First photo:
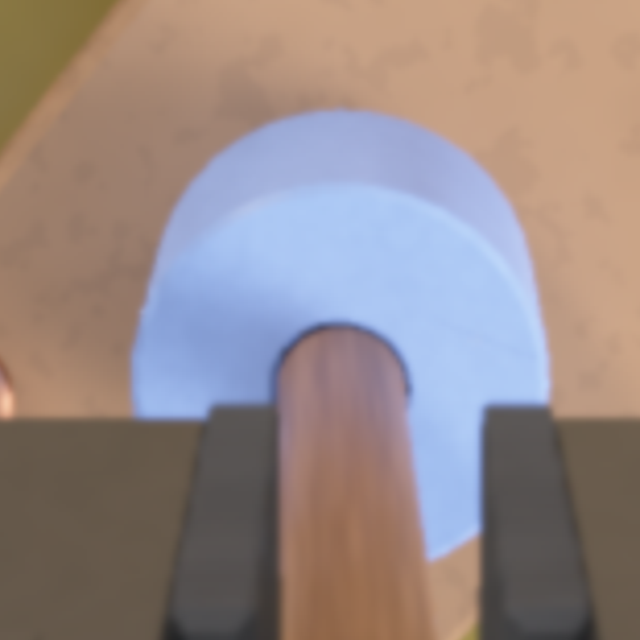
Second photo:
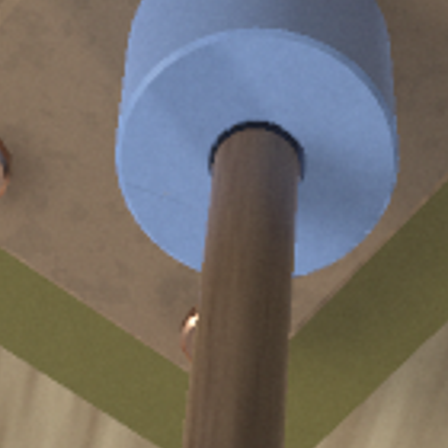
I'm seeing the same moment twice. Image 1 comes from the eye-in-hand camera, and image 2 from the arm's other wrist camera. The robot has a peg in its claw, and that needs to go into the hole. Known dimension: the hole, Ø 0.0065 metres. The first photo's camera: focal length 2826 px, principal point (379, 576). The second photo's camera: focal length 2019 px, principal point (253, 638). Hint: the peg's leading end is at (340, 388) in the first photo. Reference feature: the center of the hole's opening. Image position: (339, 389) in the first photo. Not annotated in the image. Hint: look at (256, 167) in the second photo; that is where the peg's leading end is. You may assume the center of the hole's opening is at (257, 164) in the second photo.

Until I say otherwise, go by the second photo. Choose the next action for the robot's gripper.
It's lined up and straight, so slide it straight in.
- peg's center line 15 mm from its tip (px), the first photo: (348, 493)
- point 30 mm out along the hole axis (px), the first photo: (329, 638)
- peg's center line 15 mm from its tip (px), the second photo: (246, 287)
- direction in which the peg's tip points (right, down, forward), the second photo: [0.04, -0.69, 0.72]
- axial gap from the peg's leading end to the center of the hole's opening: 0 mm
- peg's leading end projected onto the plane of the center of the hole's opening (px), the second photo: (256, 165)
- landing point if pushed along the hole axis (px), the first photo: (341, 387)
